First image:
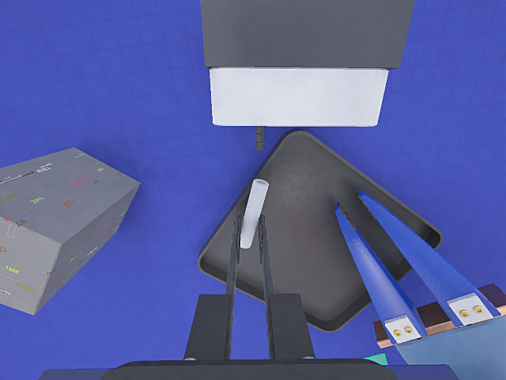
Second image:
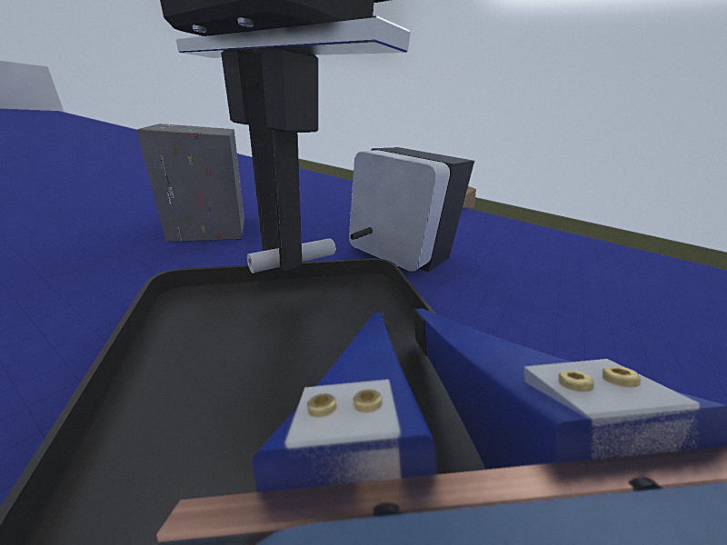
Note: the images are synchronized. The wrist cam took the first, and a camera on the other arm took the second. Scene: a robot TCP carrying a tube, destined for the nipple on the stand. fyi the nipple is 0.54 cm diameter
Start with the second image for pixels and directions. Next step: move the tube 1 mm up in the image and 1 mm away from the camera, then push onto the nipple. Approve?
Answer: Not yet. Tilt the tube's back end 7° down in the image and 11° towards the camera, pivoting on its leading end. Then make that move, and push it straight on.
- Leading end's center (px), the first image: [261, 182]
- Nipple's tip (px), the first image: [259, 149]
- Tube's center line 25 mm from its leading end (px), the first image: [252, 212]
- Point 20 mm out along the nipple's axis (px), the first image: [259, 177]
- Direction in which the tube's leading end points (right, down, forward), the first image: [0.24, -0.90, -0.37]
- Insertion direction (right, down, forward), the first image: [0.01, -0.92, -0.39]
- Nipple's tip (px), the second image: [352, 236]
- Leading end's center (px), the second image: [331, 246]
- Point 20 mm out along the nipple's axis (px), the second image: [333, 243]
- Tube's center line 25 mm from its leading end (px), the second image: [297, 253]
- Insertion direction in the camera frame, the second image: [0.63, -0.33, 0.70]
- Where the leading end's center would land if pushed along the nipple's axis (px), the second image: [353, 238]
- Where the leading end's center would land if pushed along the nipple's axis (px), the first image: [262, 149]

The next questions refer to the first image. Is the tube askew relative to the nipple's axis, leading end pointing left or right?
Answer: Right
